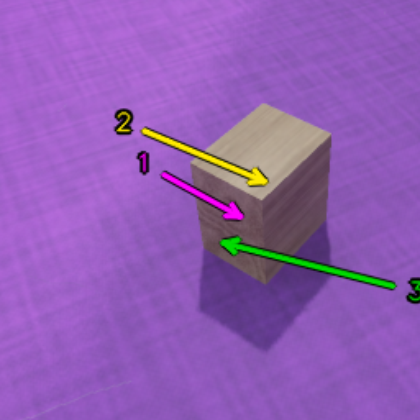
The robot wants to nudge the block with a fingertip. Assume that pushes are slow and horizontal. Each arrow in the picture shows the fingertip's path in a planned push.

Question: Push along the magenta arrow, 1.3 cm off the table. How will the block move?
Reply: It slides, and turns counterclockwise by about 35° (seen from above).
